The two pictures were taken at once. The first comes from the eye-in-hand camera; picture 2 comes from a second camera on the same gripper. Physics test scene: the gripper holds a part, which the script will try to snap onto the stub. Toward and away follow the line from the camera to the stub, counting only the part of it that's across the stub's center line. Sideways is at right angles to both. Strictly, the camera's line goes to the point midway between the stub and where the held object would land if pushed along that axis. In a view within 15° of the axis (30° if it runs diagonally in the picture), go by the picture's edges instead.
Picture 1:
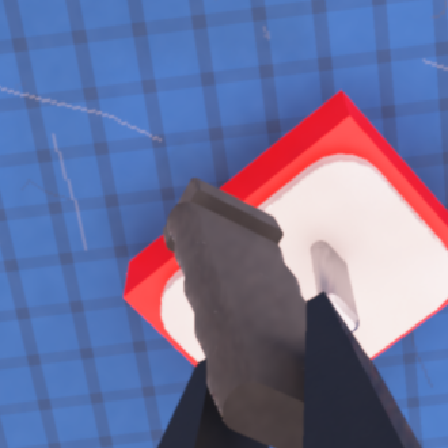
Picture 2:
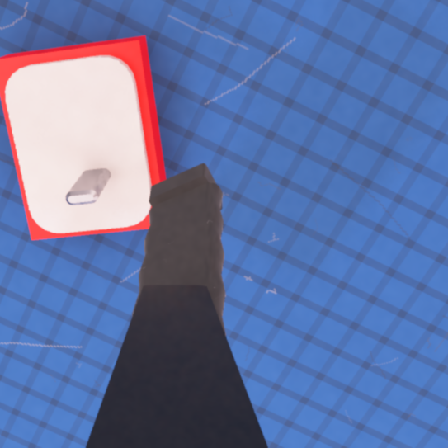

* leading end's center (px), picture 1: [219, 225]
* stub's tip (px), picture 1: [339, 316]
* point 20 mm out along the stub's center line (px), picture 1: [351, 374]
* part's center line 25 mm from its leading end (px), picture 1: [240, 276]
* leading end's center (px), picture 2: [186, 190]
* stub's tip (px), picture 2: [80, 198]
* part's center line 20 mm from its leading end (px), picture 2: [183, 227]
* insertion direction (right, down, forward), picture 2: [0.09, -0.33, 0.94]
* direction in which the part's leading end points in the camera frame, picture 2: [0.06, -0.49, 0.87]
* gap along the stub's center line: 8.5 mm
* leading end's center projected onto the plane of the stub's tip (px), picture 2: [188, 181]
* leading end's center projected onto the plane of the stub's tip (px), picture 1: [219, 205]
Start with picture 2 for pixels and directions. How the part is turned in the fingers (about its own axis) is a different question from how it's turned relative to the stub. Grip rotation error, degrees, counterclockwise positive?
+27.3°
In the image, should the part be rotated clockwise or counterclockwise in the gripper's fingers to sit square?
clockwise
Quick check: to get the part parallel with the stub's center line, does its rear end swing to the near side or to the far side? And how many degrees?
8.5 deg to the near side
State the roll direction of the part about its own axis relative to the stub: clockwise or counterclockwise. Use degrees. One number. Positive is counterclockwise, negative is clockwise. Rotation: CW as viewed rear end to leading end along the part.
19.1
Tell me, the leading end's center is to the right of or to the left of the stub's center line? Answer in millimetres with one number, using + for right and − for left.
26.7
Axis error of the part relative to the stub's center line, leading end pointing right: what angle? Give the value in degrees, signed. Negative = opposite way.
-5.5
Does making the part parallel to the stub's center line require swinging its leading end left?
no
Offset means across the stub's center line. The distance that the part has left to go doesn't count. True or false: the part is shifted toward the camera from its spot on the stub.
True
